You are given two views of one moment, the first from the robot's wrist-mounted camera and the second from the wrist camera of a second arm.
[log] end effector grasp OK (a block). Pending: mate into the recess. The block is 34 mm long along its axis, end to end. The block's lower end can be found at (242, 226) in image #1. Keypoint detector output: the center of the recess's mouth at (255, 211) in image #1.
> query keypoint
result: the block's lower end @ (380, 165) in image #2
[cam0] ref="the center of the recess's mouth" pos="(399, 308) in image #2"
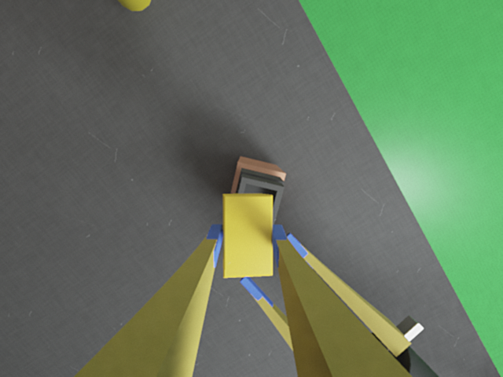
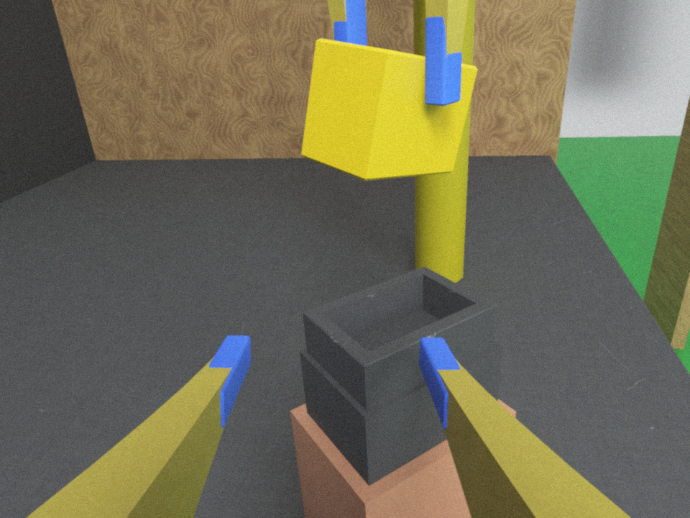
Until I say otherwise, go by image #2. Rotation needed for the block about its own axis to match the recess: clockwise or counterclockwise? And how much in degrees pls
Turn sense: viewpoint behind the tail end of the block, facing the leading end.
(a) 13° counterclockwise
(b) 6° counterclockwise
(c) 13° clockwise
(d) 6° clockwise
c

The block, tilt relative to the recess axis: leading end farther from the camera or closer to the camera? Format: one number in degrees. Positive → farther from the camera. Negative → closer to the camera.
-5

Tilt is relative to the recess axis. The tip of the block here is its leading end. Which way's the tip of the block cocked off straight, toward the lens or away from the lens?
Toward

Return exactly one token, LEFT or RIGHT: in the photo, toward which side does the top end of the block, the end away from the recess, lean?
RIGHT

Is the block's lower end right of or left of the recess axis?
left

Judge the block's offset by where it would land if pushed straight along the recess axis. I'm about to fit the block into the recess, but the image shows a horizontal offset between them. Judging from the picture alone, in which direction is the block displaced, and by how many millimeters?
Left, 5.2 mm.

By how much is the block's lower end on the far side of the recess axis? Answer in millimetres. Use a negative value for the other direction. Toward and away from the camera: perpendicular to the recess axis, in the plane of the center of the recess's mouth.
9.9

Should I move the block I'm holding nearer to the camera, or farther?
I should move it nearer.
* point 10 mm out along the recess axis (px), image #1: (255, 215)
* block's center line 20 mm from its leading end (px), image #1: (245, 231)
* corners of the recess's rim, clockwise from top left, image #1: (246, 183), (277, 190), (264, 238), (234, 232)
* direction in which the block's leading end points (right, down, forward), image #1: [-0.13, 0.00, 0.99]
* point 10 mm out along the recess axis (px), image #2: (398, 282)
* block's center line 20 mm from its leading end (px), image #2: (392, 101)
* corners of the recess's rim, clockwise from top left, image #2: (322, 313), (423, 274), (476, 303), (368, 351)
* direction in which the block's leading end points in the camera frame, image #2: [-0.16, 0.91, 0.38]
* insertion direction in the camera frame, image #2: [0.06, 0.90, 0.44]
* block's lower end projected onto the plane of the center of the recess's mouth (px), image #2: (384, 293)
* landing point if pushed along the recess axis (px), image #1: (243, 207)

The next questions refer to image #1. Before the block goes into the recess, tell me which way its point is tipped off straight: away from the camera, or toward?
Away
